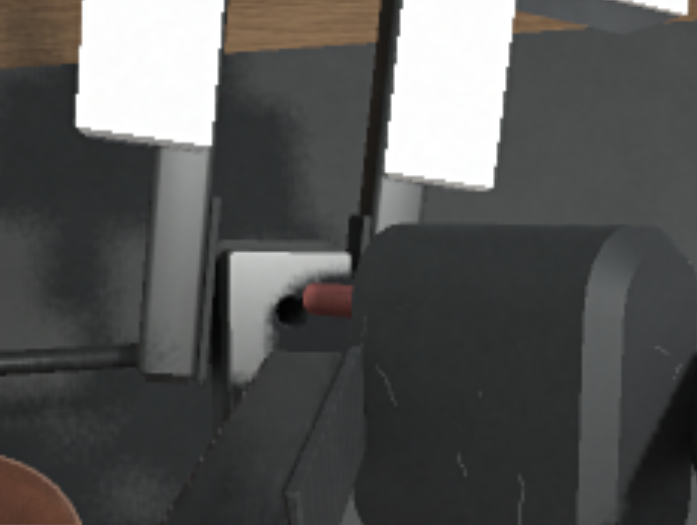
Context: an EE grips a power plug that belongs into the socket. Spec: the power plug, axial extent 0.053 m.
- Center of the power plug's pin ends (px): x=312, y=366
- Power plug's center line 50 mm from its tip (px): x=633, y=410
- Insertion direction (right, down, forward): [-0.36, -0.11, 0.93]
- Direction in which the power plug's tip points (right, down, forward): [-0.82, -0.09, 0.56]
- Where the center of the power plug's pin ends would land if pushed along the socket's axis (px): x=292, y=351
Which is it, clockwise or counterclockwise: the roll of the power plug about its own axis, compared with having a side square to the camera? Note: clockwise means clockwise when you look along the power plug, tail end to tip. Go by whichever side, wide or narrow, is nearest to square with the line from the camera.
Counterclockwise
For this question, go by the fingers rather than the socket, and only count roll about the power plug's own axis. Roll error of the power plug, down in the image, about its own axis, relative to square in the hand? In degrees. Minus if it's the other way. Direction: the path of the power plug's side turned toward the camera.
-1.1
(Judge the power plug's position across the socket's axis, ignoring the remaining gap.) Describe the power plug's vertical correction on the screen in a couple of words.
Move it down
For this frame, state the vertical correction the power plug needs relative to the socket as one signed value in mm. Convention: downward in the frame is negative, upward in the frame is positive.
-3 mm
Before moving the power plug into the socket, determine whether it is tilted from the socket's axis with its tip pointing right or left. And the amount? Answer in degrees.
Left, 34.2 degrees
